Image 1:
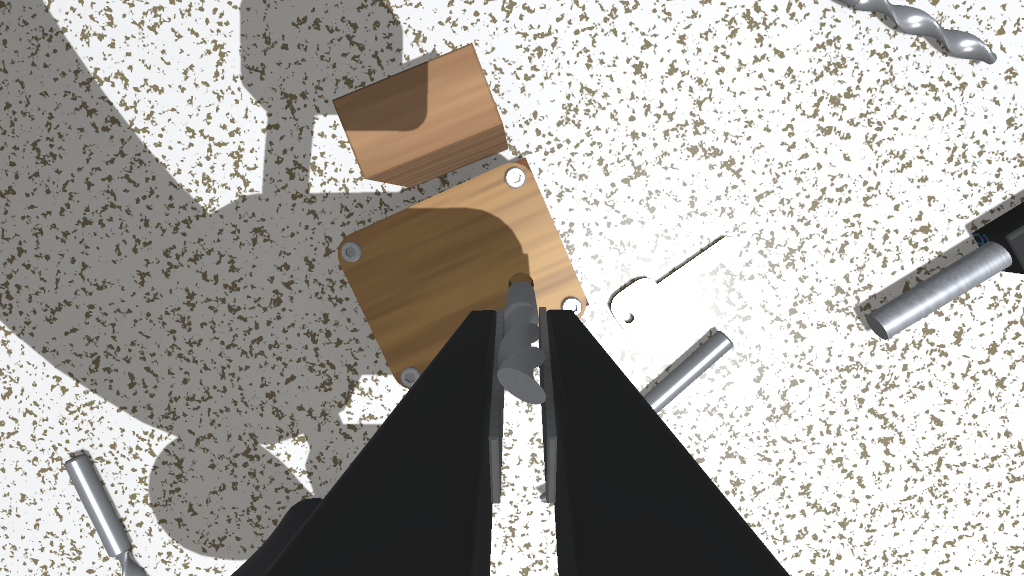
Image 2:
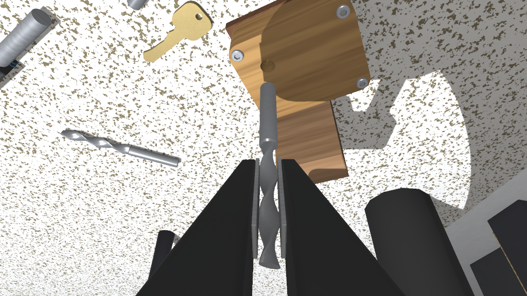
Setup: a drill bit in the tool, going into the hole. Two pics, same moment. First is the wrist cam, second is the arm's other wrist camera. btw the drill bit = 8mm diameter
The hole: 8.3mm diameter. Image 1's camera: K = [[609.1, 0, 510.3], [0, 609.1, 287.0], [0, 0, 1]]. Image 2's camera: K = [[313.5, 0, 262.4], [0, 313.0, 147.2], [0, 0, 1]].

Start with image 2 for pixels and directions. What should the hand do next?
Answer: It's lined up and straight, so guide it straight in.
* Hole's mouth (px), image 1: [521, 285]
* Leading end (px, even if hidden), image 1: [521, 293]
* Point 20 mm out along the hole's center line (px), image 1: [521, 293]
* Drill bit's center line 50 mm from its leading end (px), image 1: [521, 326]
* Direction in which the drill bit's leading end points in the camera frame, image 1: [0.02, -0.13, 0.99]
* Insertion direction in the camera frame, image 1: [0.02, -0.13, 0.99]
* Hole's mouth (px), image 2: [267, 66]
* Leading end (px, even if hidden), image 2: [267, 87]
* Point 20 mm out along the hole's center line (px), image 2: [267, 87]
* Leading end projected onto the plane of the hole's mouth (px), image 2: [267, 66]
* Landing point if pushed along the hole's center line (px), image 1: [521, 285]
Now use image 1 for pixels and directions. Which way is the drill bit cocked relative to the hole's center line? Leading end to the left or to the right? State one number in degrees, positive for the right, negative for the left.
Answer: 0
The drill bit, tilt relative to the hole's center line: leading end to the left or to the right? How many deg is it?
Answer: 0 deg
